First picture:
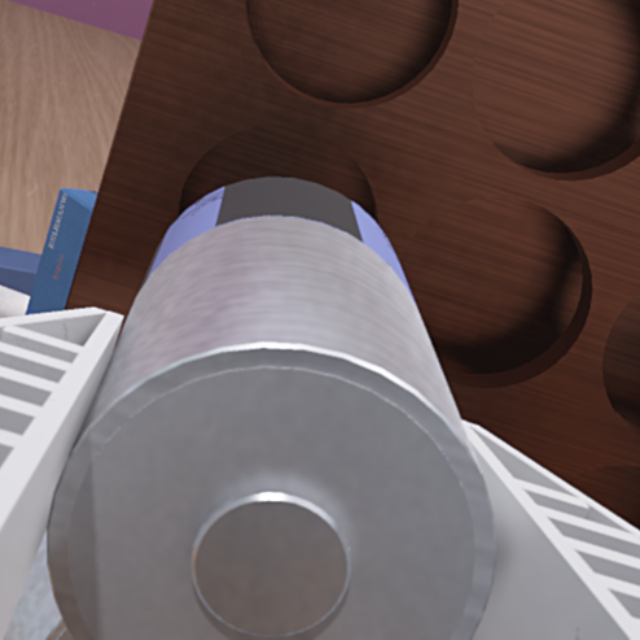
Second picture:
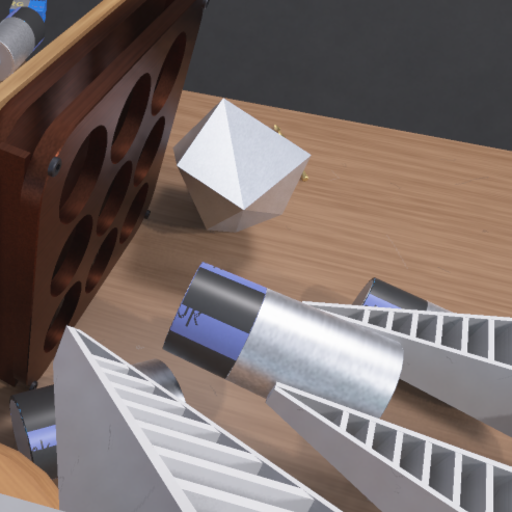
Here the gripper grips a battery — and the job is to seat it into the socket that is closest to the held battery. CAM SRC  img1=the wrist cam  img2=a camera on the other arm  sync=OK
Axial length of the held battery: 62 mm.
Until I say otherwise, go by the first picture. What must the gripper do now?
It's lined up and straight, so guide it straight in.
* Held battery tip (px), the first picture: (275, 304)
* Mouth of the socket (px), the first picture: (276, 226)
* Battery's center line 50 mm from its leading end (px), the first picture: (272, 488)
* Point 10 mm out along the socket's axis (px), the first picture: (276, 241)
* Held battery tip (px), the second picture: (181, 305)
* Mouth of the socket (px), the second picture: (72, 256)
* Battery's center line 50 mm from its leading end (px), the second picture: (336, 374)
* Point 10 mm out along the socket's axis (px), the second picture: (96, 267)
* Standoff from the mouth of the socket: 42.3 mm
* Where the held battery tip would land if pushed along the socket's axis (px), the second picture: (72, 256)
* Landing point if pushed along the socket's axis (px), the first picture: (276, 226)
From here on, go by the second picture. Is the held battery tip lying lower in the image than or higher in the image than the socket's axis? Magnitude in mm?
0.0 mm
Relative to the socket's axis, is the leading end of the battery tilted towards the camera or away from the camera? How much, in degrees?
0 degrees
